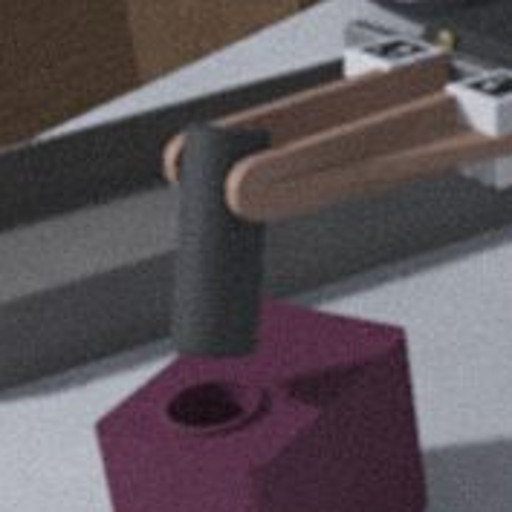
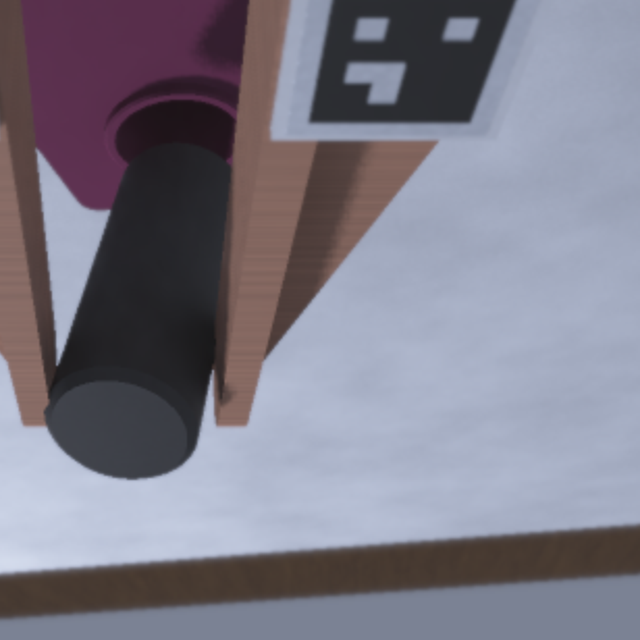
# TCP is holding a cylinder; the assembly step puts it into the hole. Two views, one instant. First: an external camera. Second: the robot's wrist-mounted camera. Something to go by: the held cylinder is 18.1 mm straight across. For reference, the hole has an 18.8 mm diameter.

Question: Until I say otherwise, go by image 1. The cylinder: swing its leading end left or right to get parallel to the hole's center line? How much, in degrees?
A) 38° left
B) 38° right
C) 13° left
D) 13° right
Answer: D
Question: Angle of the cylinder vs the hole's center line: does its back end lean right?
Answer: yes
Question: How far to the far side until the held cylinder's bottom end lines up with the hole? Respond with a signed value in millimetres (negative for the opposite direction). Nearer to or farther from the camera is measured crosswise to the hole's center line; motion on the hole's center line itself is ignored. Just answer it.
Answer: -1
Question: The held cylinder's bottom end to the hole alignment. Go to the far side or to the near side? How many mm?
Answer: 1 mm to the near side
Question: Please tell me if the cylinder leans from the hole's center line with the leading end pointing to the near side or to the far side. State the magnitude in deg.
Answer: 22° to the near side
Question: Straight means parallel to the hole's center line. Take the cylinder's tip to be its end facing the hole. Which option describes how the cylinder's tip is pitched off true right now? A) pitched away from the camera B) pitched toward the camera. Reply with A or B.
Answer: B
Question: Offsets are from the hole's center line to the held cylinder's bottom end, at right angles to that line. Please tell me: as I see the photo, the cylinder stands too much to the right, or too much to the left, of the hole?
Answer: Too much to the right
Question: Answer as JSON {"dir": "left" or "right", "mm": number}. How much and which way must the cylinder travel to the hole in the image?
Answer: {"dir": "left", "mm": 3}
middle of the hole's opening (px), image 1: (211, 403)
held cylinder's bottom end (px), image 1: (214, 353)
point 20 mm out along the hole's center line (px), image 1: (196, 323)
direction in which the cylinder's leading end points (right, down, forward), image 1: [-0.08, 0.99, 0.07]
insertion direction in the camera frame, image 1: [0.04, 0.88, 0.48]
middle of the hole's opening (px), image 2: (177, 140)
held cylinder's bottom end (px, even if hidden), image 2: (183, 194)
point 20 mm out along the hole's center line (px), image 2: (183, 257)
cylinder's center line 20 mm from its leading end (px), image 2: (159, 280)
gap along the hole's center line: 11 mm
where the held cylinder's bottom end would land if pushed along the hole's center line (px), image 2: (179, 128)
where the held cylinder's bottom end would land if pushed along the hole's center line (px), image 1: (222, 398)
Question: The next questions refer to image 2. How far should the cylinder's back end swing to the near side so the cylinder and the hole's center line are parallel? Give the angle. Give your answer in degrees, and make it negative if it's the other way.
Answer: -23
